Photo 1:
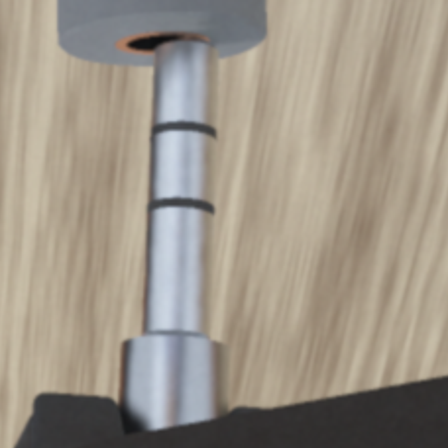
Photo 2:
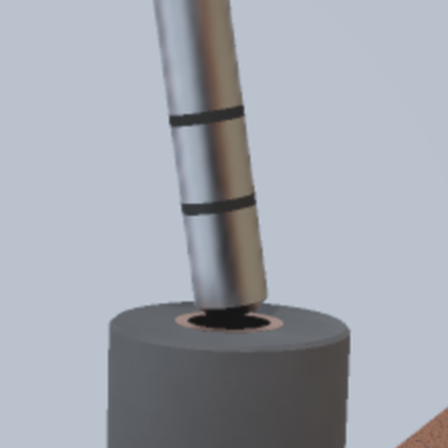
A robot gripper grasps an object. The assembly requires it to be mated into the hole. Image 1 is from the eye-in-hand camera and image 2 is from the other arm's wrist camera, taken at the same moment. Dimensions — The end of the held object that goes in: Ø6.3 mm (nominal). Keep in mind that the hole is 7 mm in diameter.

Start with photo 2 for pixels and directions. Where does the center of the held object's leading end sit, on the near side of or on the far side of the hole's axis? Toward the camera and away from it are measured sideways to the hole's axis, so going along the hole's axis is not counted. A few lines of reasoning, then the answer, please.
Photo 2: tip at (233, 311), hole at (229, 321)
Photo 1: tip at (186, 44), hole at (162, 42)
Let g be the gap along the axis, d the offset away from photo 2's camera, and s the offset to the right in photo 2
s ≈ 0.3 mm
In photo 2 it looks 0.9 mm out along the axis: 0.98 g + 0.19 d = 0.9
In photo 1 it looks 2.4 mm across the axis (right is positive): 0.9 d + 0.43 s = 2.4
Solving: g = 0.4 mm, d = 2.5 mm
=> far side
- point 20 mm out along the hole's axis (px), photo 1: (169, 245)
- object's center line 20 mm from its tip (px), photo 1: (179, 242)
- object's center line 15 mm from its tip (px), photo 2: (209, 138)
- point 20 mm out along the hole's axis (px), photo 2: (236, 83)
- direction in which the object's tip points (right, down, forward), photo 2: [0.15, 0.97, 0.18]
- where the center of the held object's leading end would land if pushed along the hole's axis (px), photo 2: (232, 316)
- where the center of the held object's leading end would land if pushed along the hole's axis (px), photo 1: (186, 39)
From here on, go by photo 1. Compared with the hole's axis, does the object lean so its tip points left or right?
right
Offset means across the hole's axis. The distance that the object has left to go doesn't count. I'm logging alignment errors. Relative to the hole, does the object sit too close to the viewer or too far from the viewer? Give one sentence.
It sits too close to the viewer.
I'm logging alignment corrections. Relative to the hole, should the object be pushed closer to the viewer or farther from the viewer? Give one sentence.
It should be pushed farther from the viewer.
